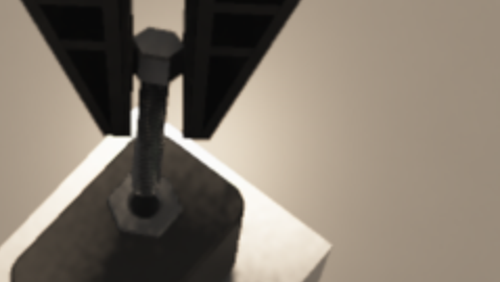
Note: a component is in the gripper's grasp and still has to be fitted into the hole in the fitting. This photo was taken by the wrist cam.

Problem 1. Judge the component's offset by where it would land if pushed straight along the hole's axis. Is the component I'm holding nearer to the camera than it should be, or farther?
It's nearer than it should be.
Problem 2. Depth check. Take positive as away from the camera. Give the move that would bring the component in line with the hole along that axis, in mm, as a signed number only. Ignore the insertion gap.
+2.2
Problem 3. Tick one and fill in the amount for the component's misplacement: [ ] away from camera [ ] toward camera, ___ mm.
Toward camera, 2.2 mm
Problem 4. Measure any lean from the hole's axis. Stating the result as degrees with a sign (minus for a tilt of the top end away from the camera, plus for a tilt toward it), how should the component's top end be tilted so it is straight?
+20°
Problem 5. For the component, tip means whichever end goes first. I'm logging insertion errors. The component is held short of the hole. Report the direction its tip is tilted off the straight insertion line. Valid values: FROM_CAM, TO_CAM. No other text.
TO_CAM
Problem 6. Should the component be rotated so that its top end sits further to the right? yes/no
no
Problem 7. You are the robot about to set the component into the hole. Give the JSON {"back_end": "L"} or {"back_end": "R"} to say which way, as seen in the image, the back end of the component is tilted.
{"back_end": "R"}
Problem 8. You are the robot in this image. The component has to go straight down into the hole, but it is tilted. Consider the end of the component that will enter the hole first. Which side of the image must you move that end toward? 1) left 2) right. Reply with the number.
2
